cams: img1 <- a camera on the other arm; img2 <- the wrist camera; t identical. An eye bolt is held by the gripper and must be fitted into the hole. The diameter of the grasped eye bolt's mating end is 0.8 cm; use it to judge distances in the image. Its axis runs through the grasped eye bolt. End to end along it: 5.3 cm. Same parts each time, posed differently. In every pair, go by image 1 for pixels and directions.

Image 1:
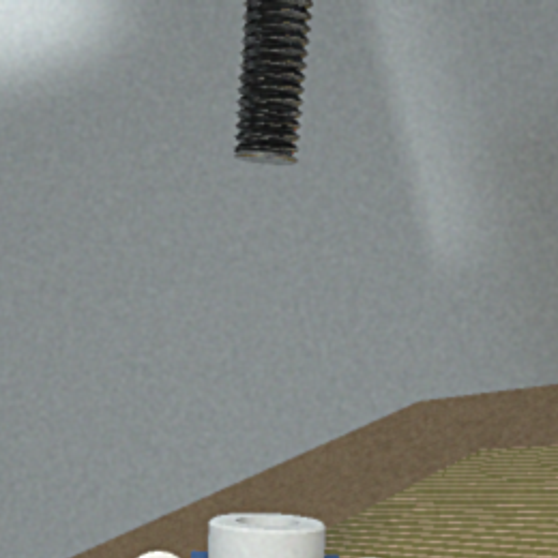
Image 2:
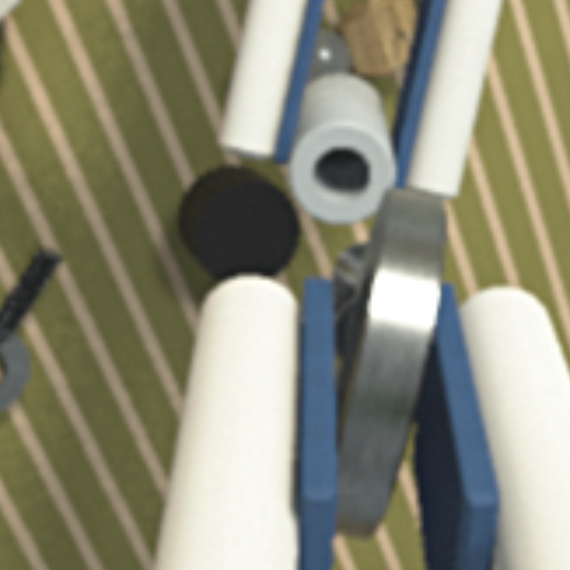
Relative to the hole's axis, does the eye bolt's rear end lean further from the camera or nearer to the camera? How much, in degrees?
8° nearer
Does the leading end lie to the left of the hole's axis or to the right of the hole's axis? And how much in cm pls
0.20 cm left
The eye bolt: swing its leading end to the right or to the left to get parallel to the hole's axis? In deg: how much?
3° right
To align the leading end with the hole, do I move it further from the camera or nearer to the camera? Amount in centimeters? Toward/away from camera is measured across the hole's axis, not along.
0.11 cm further
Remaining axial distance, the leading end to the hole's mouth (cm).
4.35 cm

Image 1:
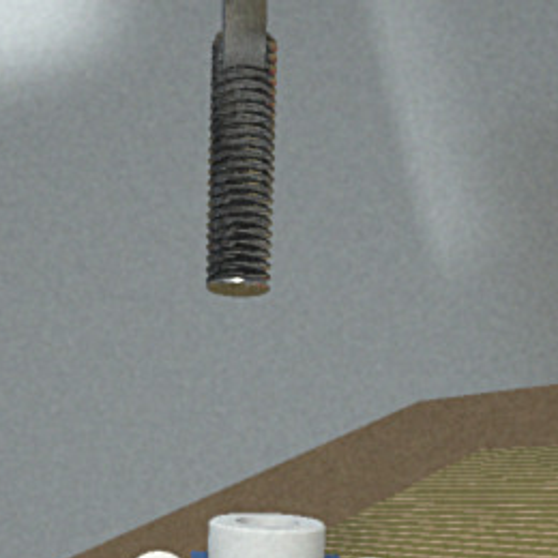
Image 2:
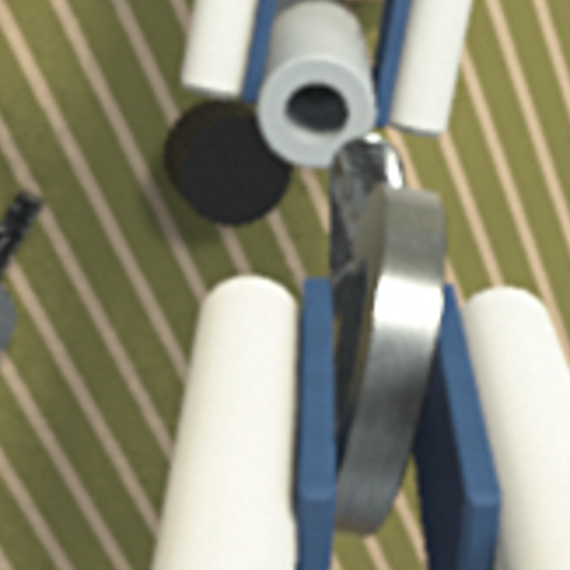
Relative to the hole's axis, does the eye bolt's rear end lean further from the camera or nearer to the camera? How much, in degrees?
6° further
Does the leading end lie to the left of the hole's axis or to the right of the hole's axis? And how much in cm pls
0.47 cm left
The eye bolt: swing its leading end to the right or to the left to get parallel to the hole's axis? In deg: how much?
0°
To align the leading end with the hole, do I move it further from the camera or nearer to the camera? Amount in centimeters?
0.32 cm further
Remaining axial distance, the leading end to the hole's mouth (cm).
2.81 cm

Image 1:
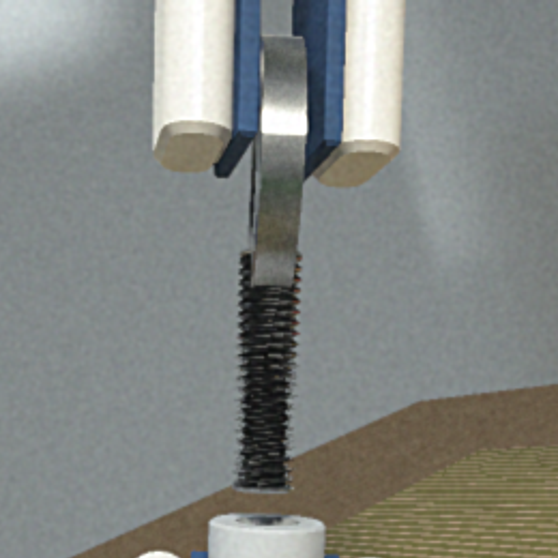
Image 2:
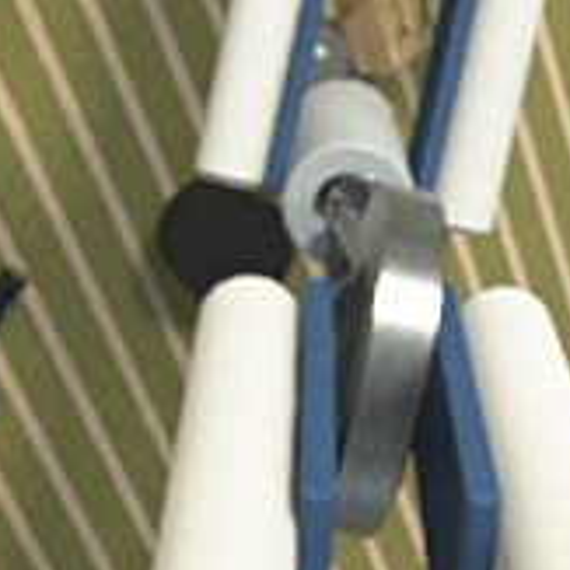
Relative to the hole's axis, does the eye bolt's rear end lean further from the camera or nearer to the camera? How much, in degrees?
2° further
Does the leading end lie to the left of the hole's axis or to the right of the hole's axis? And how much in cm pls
0.08 cm left
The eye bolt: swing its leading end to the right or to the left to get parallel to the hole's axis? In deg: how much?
0°
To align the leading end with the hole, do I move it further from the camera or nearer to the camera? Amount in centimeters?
0.15 cm further
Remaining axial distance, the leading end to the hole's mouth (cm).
0.40 cm
